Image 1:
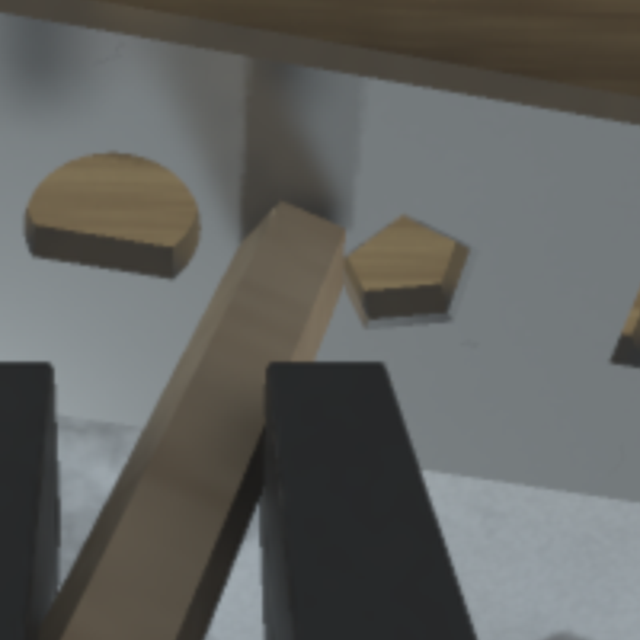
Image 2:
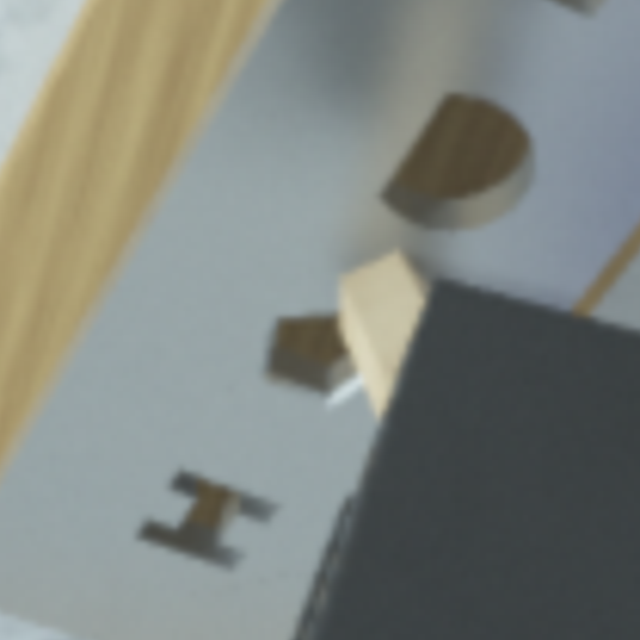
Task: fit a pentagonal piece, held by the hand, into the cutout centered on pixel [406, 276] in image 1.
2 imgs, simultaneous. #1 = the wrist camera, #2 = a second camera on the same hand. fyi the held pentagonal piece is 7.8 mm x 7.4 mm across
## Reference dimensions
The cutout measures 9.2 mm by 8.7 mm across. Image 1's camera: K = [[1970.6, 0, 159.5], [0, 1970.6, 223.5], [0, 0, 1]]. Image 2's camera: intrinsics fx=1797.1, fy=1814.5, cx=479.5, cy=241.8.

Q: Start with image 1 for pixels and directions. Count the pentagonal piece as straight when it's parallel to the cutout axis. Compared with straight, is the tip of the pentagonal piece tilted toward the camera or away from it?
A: The tip is tilted 11° away from the camera.
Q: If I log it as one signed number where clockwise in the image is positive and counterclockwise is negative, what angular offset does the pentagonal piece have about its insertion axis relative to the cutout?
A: -12°
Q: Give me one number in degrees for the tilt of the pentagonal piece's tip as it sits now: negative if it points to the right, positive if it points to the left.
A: -13°
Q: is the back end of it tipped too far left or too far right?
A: left
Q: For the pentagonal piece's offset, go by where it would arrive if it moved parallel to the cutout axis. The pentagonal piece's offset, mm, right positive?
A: -7 mm
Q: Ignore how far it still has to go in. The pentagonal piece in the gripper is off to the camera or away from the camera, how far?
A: To the camera, 4 mm.
